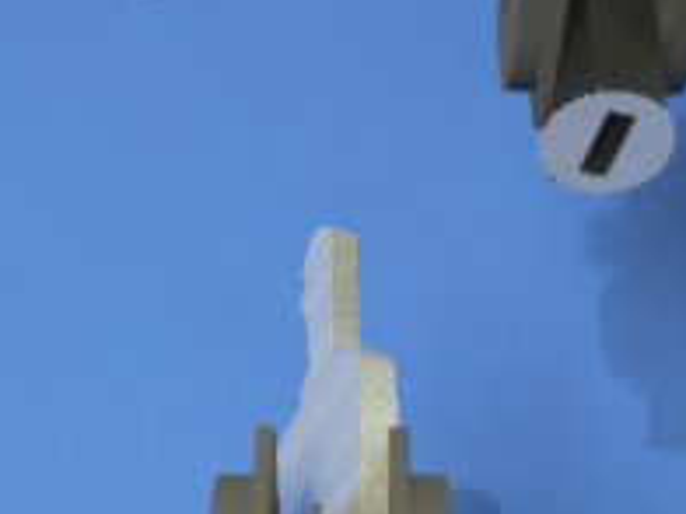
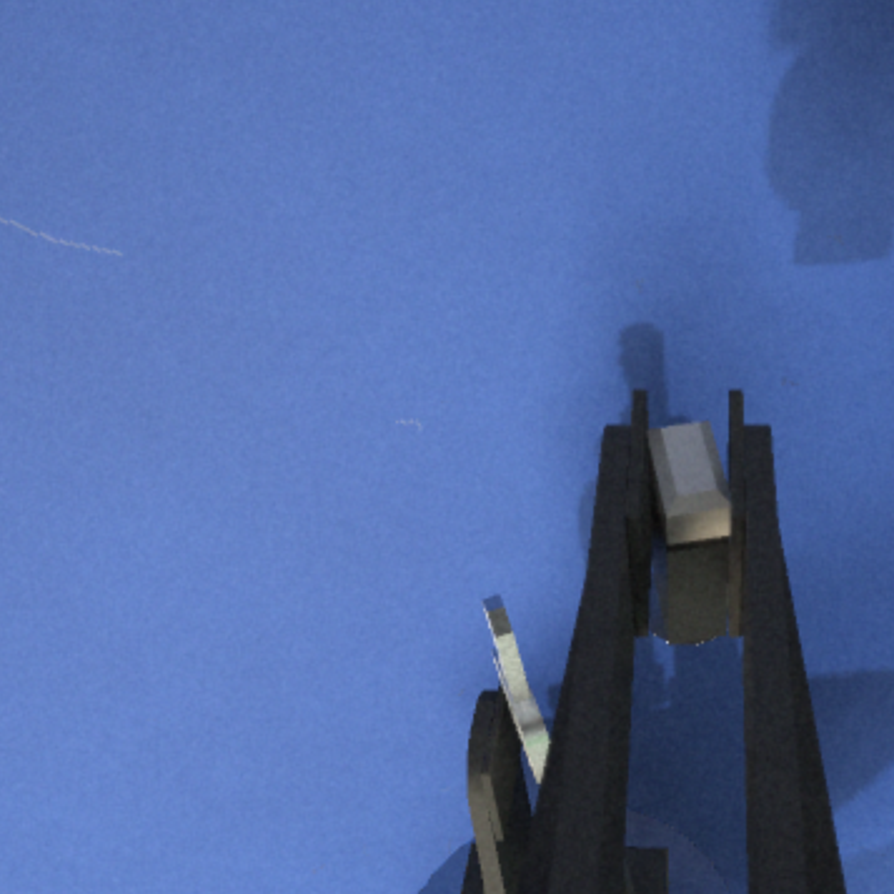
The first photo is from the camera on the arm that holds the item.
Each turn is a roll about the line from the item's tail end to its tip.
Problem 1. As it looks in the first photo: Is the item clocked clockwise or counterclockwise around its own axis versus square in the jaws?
Clockwise
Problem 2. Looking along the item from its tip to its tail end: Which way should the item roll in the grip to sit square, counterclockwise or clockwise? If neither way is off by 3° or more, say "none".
Clockwise
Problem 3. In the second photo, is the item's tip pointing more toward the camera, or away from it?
Toward
